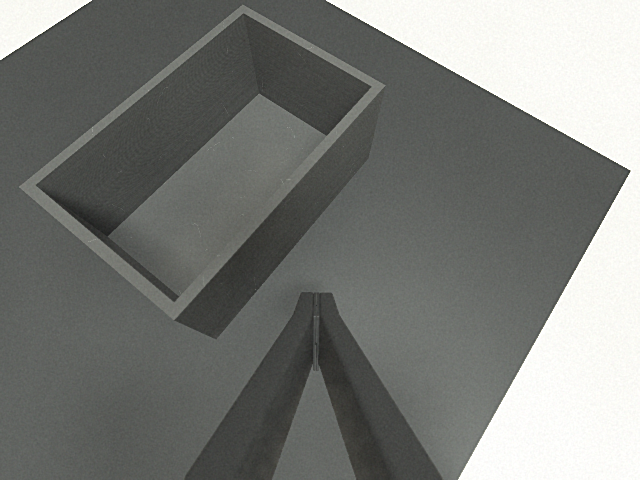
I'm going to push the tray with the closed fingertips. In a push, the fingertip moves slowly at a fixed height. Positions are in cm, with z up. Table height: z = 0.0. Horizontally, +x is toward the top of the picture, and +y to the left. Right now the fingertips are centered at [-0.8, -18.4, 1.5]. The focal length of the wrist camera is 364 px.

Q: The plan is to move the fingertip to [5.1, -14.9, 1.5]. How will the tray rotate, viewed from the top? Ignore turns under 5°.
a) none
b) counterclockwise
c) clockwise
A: a

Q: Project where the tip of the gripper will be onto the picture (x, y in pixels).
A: [243, 191]
